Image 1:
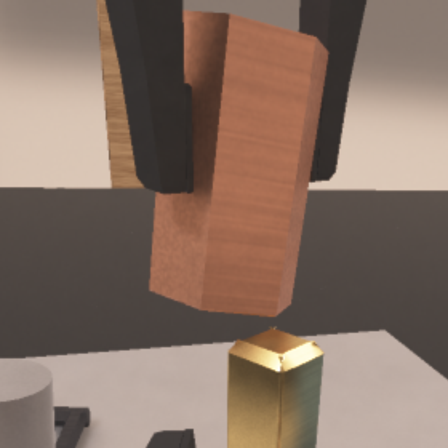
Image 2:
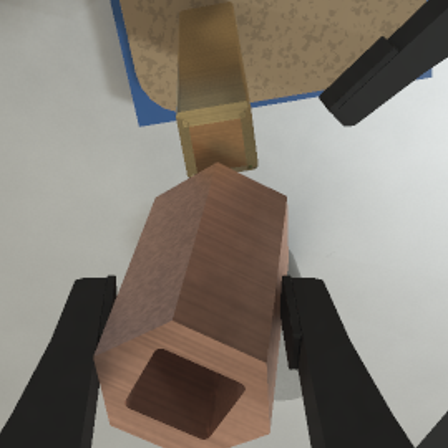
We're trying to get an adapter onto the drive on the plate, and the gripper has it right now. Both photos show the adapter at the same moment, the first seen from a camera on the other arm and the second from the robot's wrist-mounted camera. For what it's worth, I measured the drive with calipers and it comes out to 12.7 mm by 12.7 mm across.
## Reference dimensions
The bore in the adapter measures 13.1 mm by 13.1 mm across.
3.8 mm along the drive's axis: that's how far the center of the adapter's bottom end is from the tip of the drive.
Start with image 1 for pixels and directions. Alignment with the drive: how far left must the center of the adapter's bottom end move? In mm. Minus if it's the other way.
-10
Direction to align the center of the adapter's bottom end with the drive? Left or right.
Right
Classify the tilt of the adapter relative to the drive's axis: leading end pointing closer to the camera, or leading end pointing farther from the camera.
Closer
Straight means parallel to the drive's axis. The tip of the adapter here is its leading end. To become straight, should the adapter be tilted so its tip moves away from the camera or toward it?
It should be tilted so its tip moves away from the camera.
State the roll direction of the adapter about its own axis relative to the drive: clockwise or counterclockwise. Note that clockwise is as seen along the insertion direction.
Clockwise
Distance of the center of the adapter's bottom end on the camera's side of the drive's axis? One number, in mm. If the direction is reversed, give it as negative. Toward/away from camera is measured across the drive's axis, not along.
-10
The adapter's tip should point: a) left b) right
b
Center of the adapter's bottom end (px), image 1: (222, 298)
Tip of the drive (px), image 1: (276, 341)
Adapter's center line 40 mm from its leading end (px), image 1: (250, 48)
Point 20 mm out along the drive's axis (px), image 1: (281, 223)
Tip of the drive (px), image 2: (218, 146)
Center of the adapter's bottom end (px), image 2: (223, 228)
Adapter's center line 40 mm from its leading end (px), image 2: (186, 384)
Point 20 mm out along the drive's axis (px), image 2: (222, 204)
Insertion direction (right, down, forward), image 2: [0.00, -0.62, 0.78]
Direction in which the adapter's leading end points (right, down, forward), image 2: [0.16, -0.64, 0.75]
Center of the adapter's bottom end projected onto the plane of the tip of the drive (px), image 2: (222, 218)
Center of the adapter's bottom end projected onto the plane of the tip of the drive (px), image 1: (222, 318)
